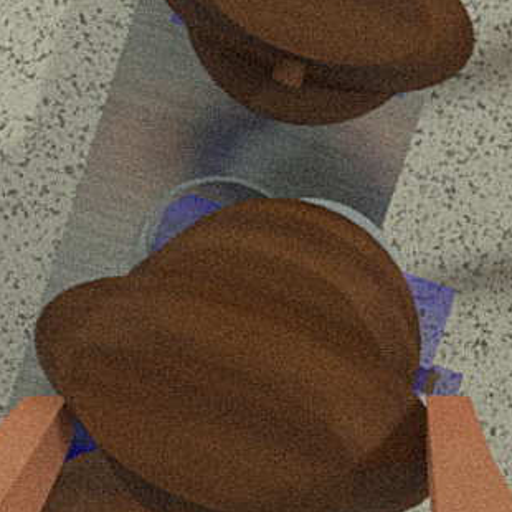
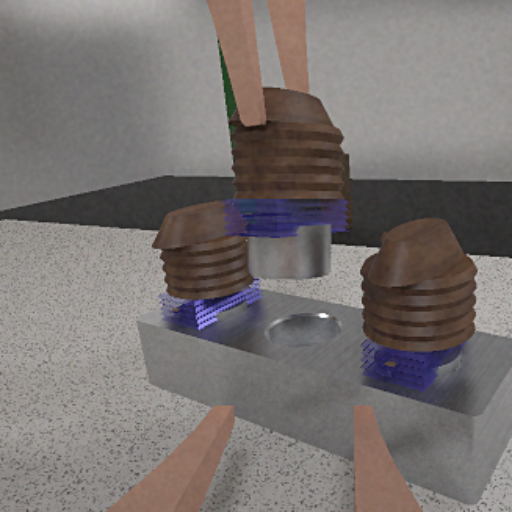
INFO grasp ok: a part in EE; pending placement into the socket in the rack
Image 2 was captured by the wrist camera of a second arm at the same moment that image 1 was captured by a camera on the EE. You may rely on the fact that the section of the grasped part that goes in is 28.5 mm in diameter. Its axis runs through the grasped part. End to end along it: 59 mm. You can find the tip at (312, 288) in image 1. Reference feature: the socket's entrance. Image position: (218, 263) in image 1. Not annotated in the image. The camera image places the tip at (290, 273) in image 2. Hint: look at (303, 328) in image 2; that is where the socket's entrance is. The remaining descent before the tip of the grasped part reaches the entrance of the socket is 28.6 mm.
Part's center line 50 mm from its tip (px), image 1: (232, 404)
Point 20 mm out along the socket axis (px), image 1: (211, 293)
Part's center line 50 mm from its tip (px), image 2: (287, 123)
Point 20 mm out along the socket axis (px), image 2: (299, 281)
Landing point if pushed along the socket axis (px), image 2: (297, 347)
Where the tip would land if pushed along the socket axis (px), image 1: (308, 245)
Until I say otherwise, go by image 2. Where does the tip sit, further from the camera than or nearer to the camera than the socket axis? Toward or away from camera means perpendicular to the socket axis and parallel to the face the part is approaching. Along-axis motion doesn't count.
Nearer
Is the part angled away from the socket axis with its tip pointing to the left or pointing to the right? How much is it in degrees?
Left, 4°
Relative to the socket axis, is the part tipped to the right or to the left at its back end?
Right
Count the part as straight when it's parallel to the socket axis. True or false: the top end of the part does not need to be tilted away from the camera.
True
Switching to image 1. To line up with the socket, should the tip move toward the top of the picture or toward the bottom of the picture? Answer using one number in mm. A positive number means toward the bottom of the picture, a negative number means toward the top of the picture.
2.7
